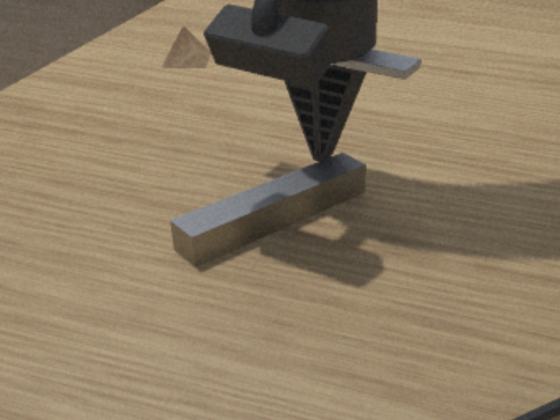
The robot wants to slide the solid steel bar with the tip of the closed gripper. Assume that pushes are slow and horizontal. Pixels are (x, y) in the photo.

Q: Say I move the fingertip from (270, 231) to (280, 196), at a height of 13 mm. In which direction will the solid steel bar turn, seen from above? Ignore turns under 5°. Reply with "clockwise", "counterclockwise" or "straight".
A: straight

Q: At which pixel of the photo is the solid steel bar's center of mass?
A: (274, 205)

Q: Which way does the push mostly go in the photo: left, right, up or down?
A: up
